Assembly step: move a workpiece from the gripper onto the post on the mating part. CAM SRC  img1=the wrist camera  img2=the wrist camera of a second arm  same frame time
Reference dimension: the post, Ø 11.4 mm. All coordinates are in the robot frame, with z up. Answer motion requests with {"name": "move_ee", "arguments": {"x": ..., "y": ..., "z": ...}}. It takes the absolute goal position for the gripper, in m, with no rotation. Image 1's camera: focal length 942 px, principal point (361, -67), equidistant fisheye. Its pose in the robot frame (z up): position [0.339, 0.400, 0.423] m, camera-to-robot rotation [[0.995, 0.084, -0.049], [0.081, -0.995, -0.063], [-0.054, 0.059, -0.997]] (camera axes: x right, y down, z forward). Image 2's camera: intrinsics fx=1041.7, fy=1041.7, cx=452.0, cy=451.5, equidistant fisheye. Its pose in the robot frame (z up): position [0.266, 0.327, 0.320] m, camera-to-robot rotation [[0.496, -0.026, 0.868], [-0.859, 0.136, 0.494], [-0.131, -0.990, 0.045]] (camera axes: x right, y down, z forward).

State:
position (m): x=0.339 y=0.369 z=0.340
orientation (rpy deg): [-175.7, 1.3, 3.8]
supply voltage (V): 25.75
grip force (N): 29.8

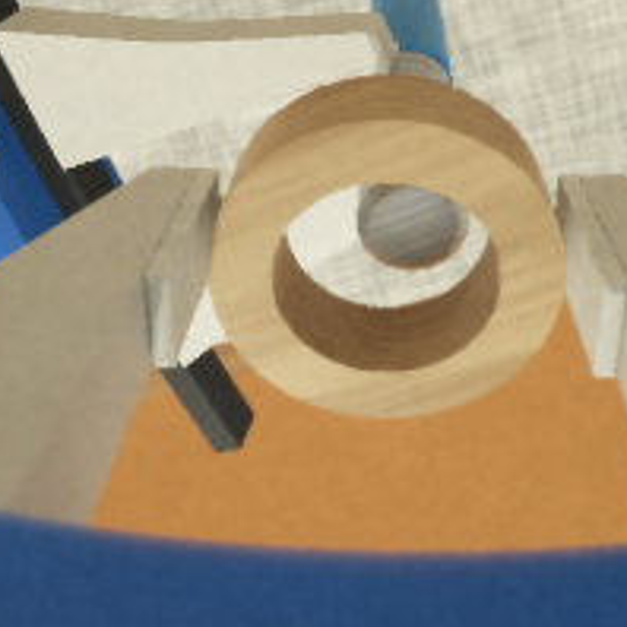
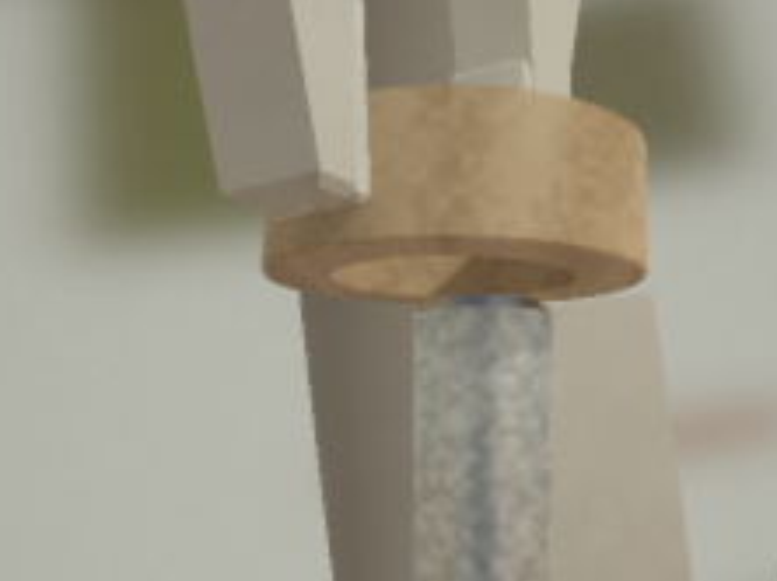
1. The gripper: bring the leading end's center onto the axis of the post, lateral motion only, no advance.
{"name": "move_ee", "arguments": {"x": 0.342, "y": 0.368, "z": 0.340}}
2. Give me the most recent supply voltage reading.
25.75 V
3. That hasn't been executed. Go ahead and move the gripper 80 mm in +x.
{"name": "move_ee", "arguments": {"x": 0.419, "y": 0.369, "z": 0.340}}
